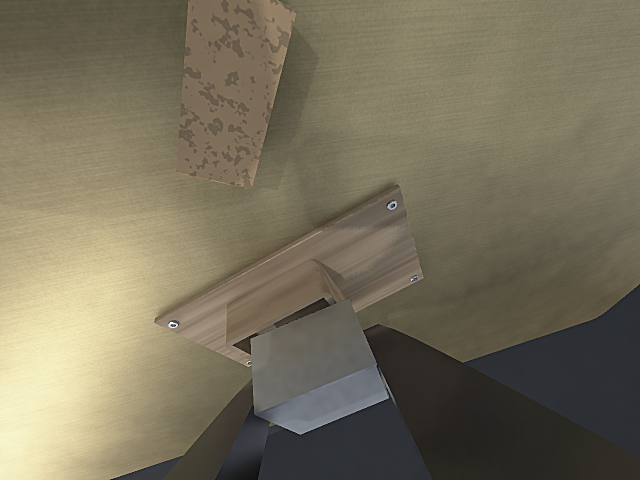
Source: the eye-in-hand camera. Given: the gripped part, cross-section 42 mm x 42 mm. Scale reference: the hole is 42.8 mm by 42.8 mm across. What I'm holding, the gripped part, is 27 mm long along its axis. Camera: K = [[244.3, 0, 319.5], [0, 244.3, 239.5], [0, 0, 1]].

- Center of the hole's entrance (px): (301,340)
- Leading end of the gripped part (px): (315,339)
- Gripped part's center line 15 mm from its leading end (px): (324,373)
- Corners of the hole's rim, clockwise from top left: (232,345), (323,297), (357,337), (285,373)
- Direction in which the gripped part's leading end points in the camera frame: [-0.26, -0.62, 0.74]
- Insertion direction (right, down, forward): [-0.26, -0.62, 0.74]
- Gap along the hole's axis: 1.7 mm
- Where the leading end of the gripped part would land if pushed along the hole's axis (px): (314,335)
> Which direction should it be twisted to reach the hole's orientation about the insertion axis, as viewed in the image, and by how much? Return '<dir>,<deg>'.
counterclockwise,8
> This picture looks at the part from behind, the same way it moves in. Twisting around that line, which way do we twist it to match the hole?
Counterclockwise.
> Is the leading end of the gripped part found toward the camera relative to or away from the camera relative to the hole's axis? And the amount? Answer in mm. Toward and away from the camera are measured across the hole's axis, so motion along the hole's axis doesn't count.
0.9 mm toward
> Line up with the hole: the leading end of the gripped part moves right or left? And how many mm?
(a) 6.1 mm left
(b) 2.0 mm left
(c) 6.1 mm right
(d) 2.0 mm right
a
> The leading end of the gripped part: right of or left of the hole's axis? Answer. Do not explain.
Right
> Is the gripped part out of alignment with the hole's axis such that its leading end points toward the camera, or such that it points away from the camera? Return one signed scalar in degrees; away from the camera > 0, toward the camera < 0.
-1
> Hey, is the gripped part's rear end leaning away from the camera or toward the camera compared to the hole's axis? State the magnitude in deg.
1 degree away
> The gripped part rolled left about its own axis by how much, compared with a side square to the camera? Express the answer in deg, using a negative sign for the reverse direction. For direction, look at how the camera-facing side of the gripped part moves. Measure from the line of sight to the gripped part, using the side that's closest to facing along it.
11
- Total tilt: 1 degree
